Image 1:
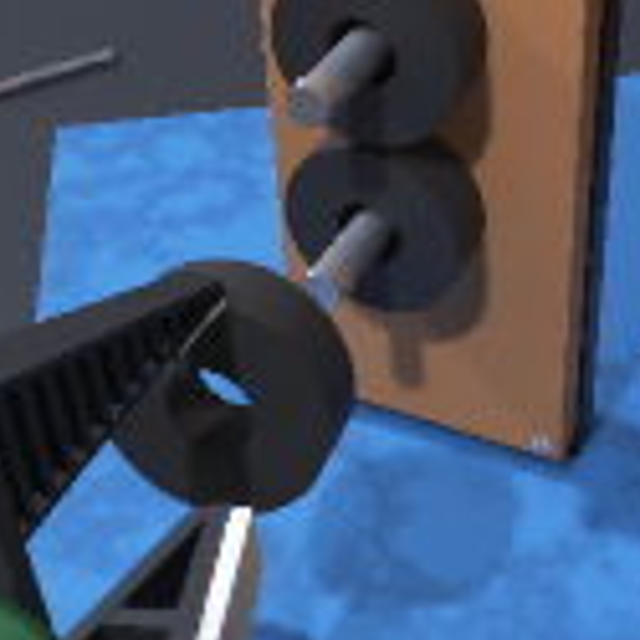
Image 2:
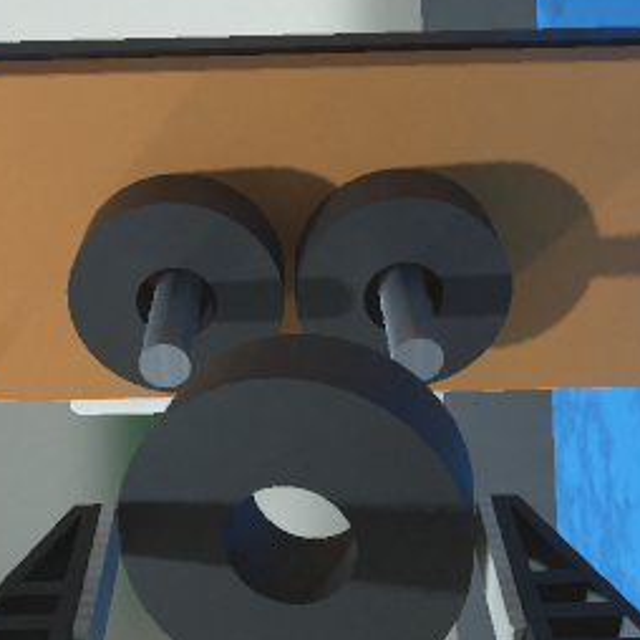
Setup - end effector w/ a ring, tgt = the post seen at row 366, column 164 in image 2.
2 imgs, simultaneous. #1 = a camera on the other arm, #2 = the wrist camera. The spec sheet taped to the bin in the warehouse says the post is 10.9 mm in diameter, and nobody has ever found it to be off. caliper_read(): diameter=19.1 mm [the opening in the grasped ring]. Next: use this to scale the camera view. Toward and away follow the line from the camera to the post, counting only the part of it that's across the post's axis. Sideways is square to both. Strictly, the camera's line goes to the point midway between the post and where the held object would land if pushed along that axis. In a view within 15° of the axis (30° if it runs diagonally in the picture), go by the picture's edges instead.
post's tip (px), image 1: [305, 108]
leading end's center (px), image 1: [239, 366]
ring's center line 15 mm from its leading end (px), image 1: [214, 404]
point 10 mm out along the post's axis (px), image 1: [283, 130]
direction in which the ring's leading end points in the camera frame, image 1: [0.14, -0.43, 0.89]
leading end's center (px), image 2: [309, 485]
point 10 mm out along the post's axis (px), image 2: [160, 393]
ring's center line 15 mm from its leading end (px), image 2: [293, 535]
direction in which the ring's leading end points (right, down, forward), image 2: [0.18, -0.33, 0.93]
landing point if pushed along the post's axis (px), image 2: [302, 314]
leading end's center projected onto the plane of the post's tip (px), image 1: [357, 225]

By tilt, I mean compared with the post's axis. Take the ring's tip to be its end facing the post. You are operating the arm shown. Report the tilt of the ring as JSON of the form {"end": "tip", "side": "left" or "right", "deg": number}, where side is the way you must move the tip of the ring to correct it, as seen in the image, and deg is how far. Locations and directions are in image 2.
{"end": "tip", "side": "left", "deg": 12}

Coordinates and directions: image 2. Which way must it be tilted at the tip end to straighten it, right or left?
left

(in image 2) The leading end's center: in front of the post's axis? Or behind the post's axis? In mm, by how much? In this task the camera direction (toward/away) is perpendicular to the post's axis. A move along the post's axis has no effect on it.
in front, 15.1 mm

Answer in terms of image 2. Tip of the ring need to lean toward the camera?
Yes

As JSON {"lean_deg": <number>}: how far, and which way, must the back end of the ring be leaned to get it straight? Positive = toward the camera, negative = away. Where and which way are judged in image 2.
{"lean_deg": -10}
